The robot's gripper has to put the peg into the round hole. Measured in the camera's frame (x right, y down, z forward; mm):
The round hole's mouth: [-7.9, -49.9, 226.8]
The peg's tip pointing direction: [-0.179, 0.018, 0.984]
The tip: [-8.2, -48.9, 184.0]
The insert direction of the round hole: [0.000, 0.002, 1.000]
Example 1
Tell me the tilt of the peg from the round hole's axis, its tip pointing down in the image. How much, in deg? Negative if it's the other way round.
1

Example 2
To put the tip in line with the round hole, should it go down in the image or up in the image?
Up

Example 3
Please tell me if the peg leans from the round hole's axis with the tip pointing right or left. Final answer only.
Left

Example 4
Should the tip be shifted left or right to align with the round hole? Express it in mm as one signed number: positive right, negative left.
0.3
